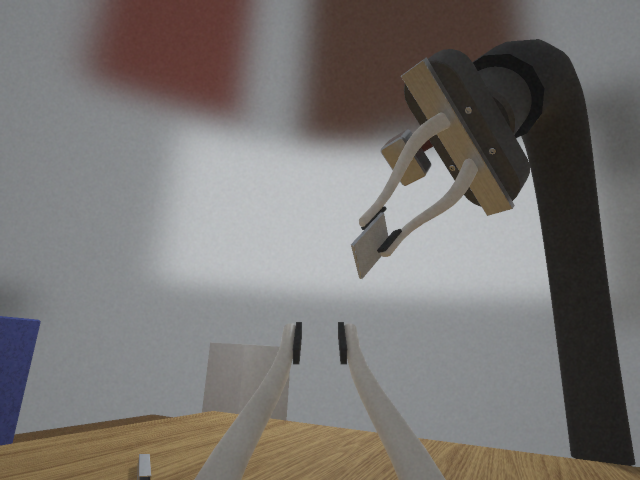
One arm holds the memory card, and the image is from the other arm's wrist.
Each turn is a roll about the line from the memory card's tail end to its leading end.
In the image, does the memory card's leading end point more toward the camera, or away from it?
Toward

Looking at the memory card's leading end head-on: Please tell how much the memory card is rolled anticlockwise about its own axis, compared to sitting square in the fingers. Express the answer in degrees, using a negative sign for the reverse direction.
-28

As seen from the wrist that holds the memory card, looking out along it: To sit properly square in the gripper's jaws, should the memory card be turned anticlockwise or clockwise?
Clockwise

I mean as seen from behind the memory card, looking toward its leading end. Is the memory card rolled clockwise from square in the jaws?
No

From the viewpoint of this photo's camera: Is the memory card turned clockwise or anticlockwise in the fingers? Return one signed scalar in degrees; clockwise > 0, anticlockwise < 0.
28
